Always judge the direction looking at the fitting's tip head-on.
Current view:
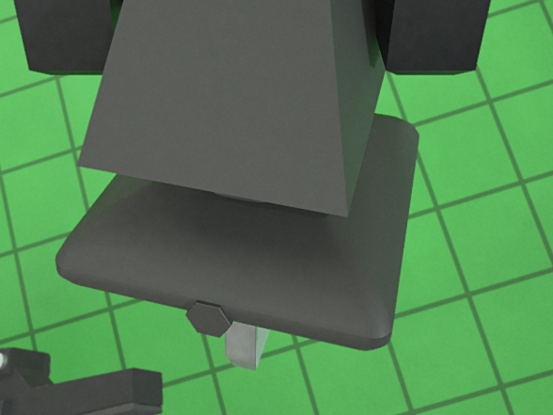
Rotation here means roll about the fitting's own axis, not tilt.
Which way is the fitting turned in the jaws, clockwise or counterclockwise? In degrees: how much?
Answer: counterclockwise, 15.8 deg
